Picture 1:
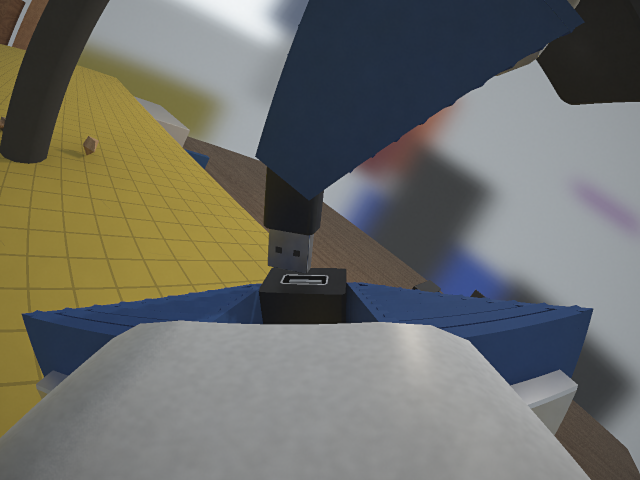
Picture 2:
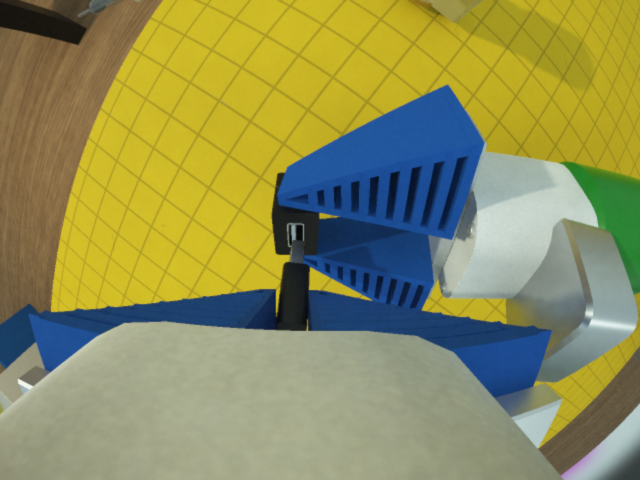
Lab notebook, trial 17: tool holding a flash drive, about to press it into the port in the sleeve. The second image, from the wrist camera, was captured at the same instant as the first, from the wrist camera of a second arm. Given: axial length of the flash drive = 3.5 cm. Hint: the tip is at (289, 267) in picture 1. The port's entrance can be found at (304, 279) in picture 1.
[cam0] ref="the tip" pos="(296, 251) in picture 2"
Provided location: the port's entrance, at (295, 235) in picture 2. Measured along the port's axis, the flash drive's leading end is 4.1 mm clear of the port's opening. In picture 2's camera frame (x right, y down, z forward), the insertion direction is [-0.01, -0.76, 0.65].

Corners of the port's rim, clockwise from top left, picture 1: (285, 275), (327, 276), (325, 284), (281, 283)
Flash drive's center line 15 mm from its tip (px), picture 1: (292, 217)
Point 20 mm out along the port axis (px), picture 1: (301, 213)
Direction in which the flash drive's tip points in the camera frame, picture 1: [-0.10, 0.95, 0.30]
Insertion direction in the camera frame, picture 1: [0.03, 0.95, 0.31]
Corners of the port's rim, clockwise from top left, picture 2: (288, 224), (302, 224), (302, 246), (289, 246)
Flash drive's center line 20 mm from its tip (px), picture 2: (293, 294)
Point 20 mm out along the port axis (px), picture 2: (293, 281)
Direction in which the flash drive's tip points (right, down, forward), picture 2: [0.00, -0.67, 0.75]
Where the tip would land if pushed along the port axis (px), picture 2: (296, 243)
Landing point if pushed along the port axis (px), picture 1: (290, 279)

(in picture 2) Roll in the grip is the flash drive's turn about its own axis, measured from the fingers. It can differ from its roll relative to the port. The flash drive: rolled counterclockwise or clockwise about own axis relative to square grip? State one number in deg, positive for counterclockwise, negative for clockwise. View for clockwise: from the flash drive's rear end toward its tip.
-8

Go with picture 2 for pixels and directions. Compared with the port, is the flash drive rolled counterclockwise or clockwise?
Clockwise

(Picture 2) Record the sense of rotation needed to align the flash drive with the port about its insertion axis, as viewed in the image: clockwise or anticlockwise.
anticlockwise

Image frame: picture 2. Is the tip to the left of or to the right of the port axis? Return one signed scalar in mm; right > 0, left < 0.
0.6

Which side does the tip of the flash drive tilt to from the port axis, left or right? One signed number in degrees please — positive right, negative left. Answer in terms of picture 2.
2

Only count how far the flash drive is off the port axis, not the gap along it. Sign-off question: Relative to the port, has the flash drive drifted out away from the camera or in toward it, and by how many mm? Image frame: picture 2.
Out away from the camera, 4.4 mm

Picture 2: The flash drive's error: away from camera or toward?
Away from the camera.

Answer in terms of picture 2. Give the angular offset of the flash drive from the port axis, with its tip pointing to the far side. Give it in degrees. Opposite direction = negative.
7

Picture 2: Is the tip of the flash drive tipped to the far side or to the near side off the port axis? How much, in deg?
7 deg to the far side
